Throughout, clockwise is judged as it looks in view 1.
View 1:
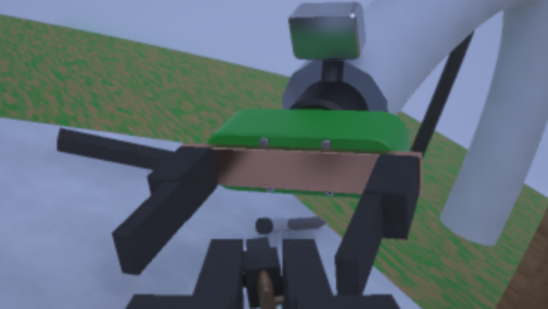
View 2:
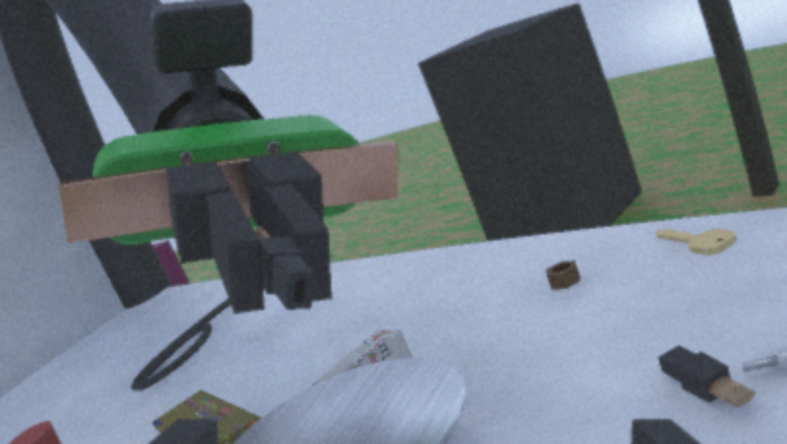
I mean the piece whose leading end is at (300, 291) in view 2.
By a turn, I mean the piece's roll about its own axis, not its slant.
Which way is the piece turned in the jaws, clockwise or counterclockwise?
counterclockwise

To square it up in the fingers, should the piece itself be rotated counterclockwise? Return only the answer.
no

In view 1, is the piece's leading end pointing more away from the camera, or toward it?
away
